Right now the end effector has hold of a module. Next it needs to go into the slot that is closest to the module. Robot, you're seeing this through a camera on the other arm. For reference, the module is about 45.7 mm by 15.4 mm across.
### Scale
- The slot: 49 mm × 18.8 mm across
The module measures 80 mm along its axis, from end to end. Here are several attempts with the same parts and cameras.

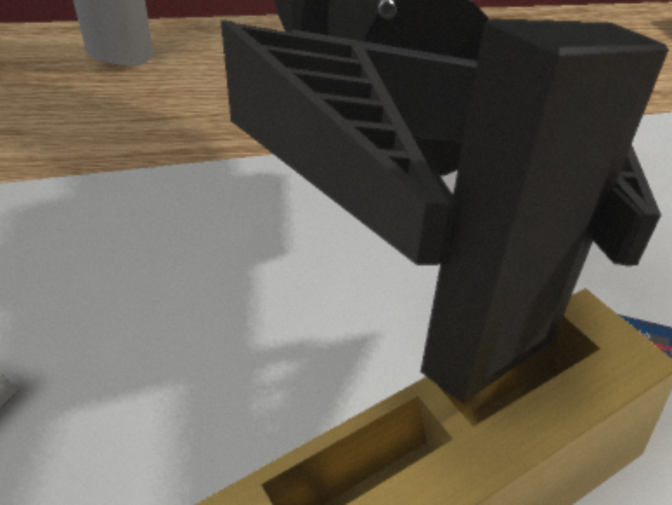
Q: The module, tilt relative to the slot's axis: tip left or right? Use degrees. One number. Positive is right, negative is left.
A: -13
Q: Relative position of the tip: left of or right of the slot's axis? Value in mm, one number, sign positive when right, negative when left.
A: -8.7
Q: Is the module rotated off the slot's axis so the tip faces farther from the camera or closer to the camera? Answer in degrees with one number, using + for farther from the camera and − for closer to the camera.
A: -11
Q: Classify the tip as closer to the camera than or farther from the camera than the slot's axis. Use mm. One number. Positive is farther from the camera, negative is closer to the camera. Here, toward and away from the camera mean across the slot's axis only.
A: -2.3

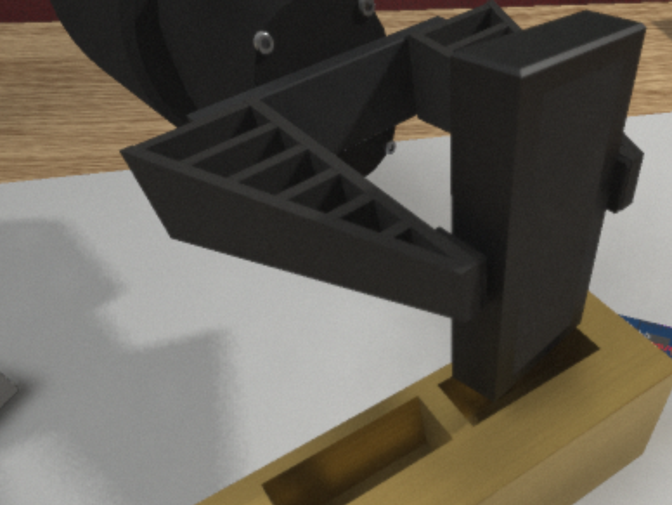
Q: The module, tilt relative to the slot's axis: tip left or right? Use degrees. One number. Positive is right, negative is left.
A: -3
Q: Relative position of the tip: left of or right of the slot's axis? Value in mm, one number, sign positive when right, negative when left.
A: -0.6
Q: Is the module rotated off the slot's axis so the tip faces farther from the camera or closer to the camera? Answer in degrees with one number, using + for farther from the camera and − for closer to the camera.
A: -7
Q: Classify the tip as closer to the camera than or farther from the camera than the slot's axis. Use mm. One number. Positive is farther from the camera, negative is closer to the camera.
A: 3.5

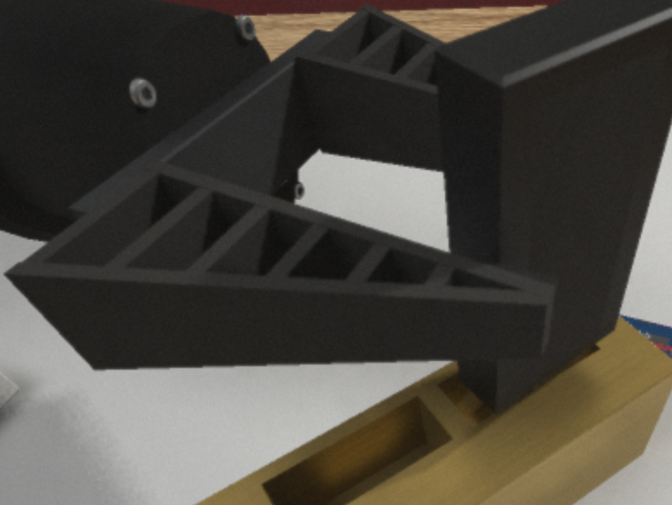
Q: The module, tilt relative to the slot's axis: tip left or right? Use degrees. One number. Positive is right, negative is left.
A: 0
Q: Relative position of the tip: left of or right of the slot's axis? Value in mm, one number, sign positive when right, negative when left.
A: 5.1
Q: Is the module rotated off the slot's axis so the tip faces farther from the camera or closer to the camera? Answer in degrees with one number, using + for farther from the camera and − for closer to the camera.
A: 0
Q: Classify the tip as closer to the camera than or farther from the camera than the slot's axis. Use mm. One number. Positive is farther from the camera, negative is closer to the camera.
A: -5.5

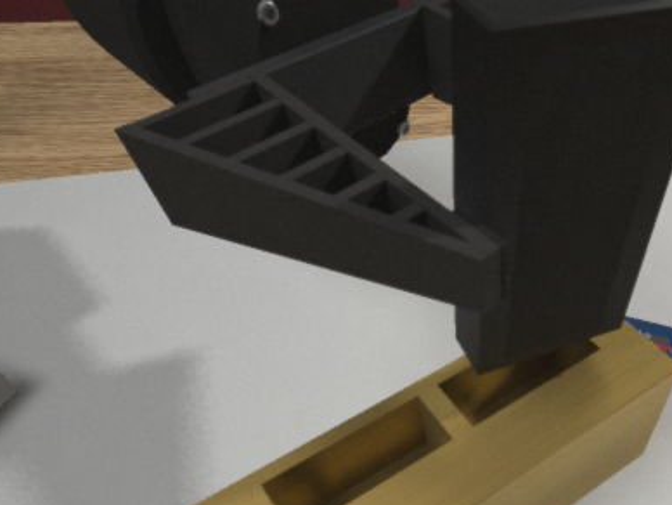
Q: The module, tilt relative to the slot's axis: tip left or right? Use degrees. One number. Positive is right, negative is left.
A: -3
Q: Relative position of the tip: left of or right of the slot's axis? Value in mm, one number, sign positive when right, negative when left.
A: 4.6
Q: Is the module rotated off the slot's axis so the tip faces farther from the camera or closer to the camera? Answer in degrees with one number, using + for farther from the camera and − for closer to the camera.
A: -2
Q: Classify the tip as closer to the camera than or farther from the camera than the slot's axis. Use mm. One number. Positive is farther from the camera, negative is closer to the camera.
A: 1.7

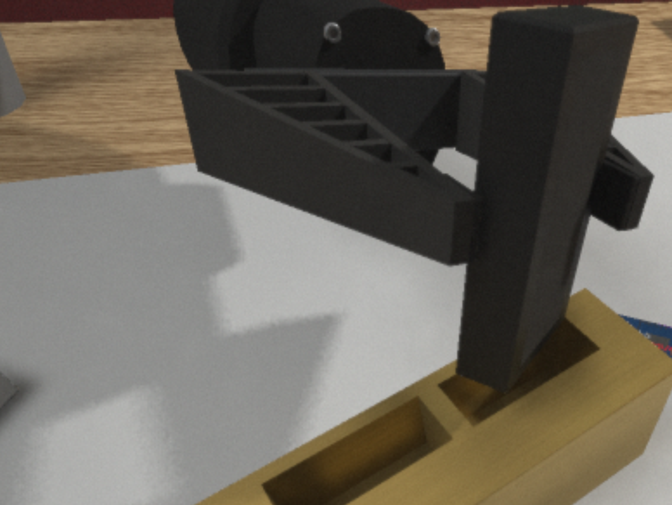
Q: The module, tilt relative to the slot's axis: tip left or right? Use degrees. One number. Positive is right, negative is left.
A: -6
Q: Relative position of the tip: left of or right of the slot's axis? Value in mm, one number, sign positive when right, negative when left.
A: -2.3
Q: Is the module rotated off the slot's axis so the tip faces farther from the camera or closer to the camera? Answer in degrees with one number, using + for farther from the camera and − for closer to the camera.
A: -14
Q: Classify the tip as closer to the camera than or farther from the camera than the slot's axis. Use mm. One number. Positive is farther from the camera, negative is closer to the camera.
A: 2.8

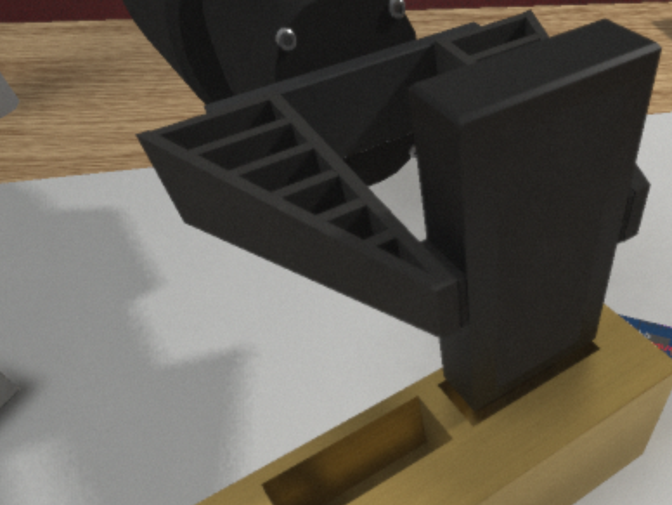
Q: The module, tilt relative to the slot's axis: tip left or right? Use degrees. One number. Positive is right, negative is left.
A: 0
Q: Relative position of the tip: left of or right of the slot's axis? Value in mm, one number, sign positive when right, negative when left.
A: 0.0
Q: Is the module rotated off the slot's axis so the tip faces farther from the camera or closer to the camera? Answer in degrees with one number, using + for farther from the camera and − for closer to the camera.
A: 0
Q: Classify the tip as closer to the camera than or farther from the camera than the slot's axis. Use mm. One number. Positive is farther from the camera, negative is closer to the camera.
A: 0.0

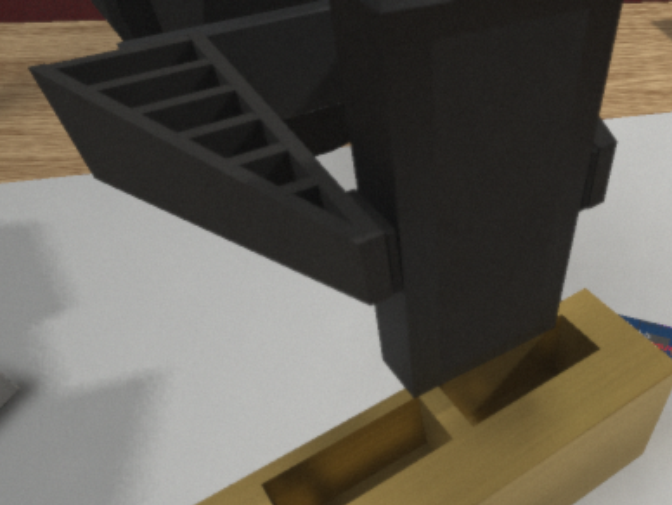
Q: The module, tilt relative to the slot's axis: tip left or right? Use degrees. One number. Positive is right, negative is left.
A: -4
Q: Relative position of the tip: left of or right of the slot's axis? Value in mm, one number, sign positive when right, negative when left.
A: -14.1
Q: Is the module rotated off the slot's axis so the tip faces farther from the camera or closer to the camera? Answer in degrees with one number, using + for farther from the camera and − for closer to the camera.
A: -3
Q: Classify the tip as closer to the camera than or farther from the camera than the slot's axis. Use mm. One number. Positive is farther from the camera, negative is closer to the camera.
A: -8.0
